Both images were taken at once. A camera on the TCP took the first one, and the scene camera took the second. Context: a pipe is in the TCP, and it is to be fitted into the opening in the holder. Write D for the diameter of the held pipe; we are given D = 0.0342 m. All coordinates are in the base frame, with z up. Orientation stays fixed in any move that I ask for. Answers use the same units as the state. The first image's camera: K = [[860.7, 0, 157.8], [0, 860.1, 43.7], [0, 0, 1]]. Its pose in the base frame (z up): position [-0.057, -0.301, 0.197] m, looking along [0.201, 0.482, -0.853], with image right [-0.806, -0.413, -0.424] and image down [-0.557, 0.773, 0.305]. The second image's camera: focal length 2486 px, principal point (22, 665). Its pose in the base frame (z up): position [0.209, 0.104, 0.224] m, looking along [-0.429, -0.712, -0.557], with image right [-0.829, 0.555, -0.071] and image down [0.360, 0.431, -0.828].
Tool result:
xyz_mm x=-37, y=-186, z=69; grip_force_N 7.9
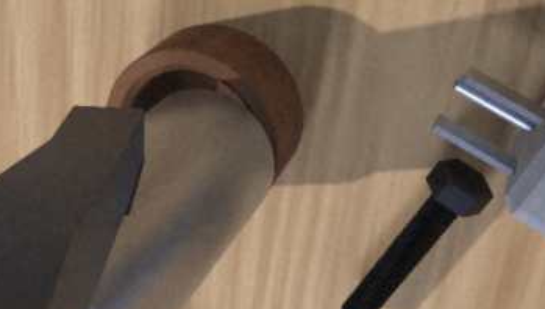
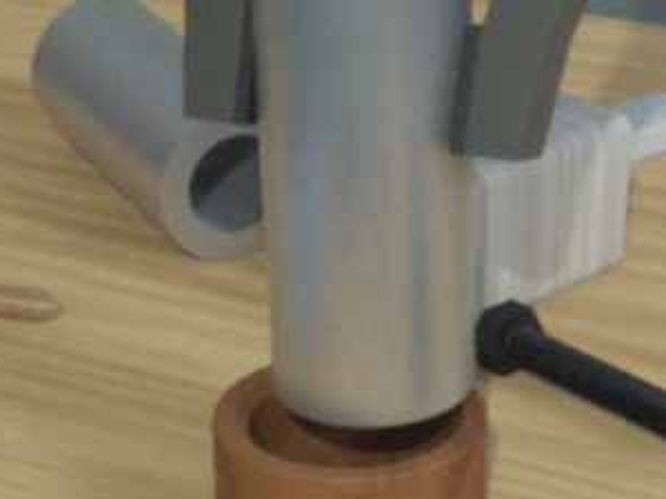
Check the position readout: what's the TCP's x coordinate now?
-37 mm
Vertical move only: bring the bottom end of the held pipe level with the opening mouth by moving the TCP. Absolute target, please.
x=-37, y=-186, z=65
